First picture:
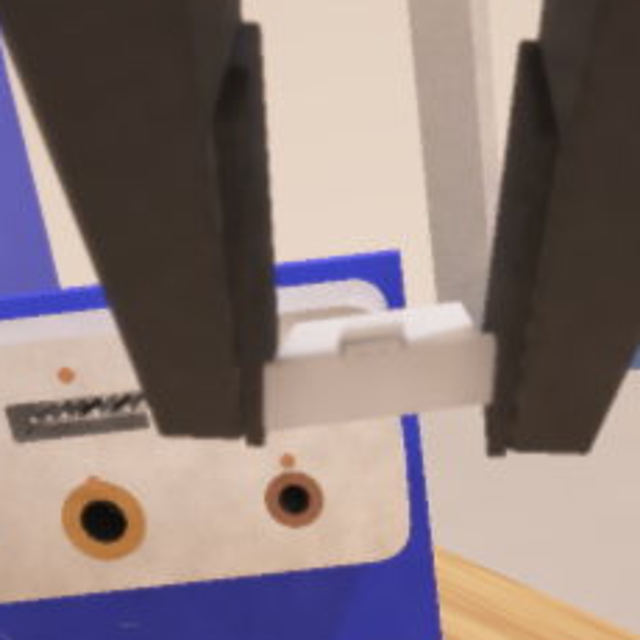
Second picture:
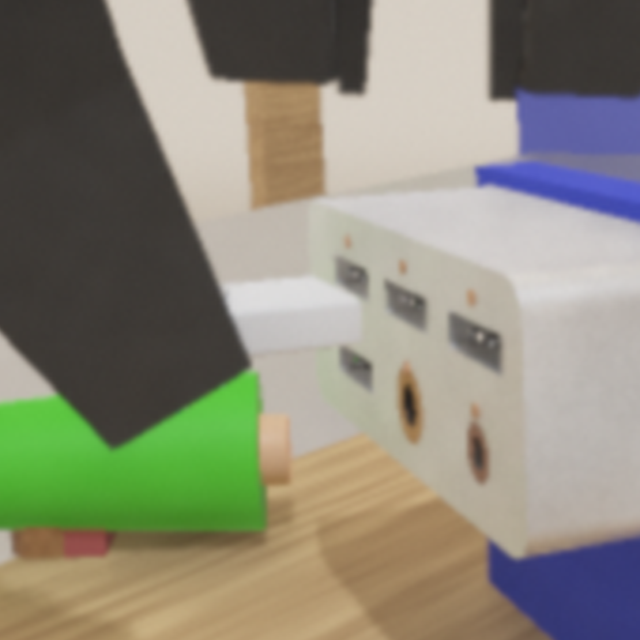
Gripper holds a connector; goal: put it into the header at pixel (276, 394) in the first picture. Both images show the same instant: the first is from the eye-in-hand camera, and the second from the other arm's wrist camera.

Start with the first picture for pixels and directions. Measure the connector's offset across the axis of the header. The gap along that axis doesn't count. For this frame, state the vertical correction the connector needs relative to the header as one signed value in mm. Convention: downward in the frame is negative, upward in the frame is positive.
-10 mm
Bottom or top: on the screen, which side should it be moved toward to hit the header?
bottom
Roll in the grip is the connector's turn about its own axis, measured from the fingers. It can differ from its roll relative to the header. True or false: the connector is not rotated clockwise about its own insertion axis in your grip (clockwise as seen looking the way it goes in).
True
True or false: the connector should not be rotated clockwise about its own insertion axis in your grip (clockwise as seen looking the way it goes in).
False
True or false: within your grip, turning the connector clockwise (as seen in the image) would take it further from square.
False
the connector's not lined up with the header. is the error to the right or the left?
to the right
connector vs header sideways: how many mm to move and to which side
13 mm, left
